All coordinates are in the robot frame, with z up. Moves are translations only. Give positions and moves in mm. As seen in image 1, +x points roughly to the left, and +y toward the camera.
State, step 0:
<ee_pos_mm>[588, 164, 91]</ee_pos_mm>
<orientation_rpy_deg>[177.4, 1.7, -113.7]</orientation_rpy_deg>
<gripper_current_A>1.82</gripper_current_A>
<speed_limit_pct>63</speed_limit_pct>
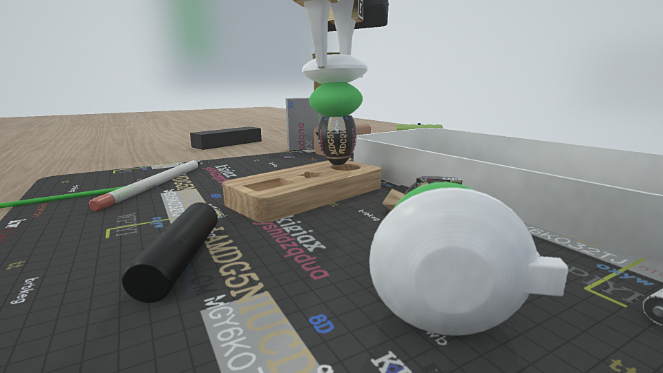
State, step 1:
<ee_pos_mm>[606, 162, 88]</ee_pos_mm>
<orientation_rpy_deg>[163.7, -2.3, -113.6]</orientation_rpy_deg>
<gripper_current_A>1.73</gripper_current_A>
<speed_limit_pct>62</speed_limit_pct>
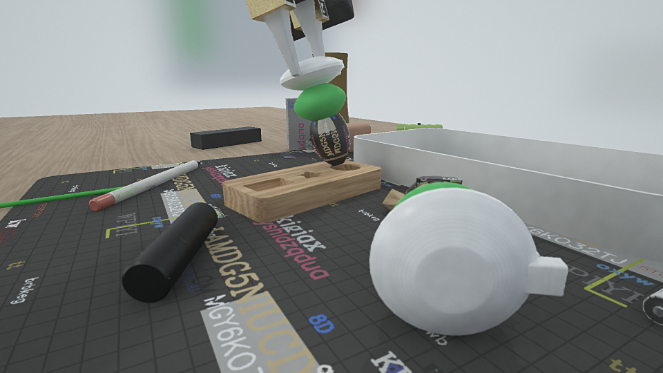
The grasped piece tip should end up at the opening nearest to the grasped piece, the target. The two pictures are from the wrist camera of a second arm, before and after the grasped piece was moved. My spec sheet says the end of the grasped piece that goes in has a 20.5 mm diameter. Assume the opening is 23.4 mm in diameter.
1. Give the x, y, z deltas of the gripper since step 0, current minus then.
[18, -2, -3]
